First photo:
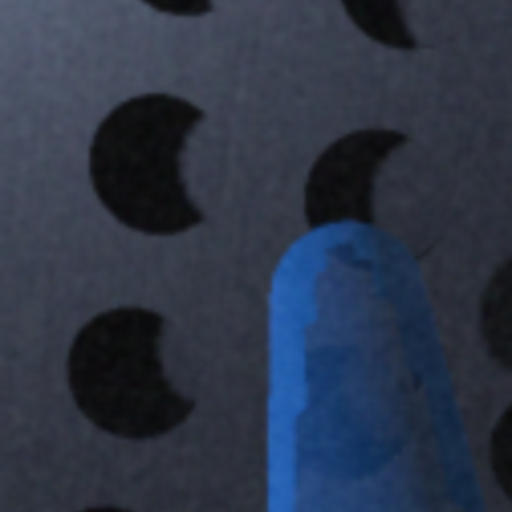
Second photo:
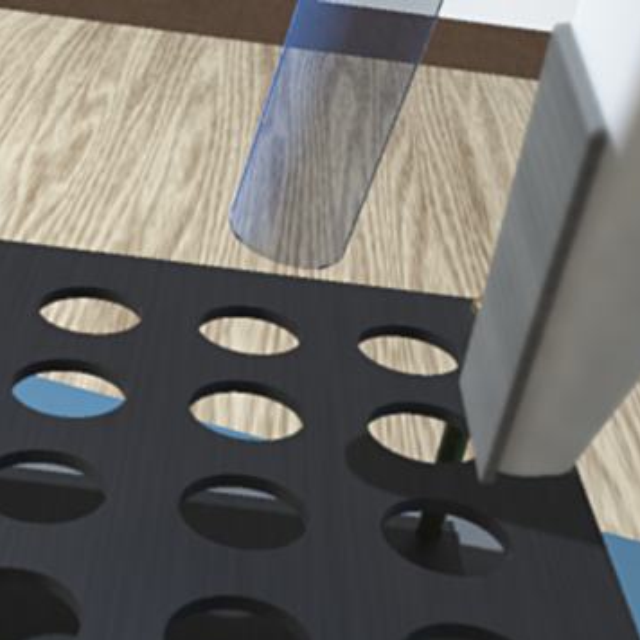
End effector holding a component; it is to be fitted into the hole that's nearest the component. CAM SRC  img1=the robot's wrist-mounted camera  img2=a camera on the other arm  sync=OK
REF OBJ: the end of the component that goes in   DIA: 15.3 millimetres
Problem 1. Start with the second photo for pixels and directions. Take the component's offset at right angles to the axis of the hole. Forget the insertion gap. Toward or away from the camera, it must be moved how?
Away from the camera
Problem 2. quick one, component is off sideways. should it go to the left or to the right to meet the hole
to the left
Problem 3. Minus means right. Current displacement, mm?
-1.2 mm
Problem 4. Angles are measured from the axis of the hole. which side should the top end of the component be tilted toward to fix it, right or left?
left
